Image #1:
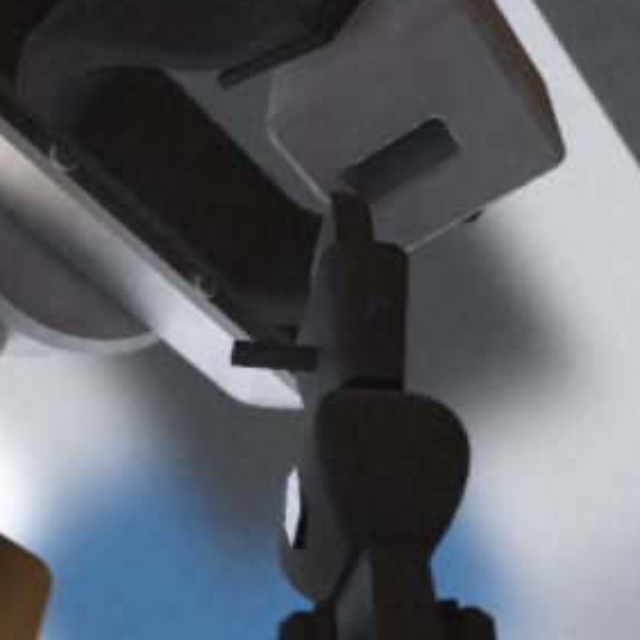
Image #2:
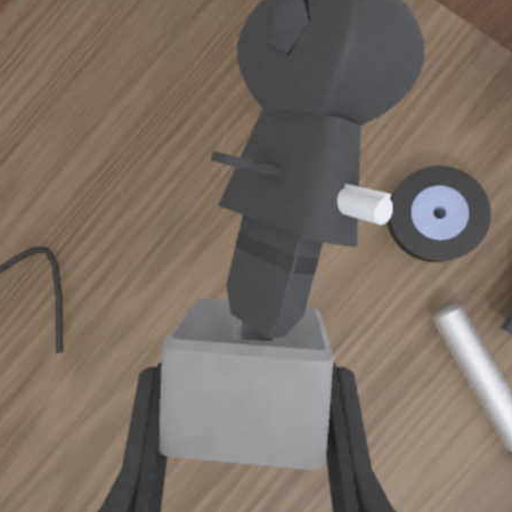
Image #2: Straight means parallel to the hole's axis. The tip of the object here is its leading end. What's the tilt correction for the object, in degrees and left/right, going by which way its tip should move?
10° right
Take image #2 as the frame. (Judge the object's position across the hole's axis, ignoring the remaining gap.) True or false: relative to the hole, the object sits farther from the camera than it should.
False
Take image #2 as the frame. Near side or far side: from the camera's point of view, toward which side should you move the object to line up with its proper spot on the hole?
Far side
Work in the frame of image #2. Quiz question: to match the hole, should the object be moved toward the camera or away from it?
Away from it
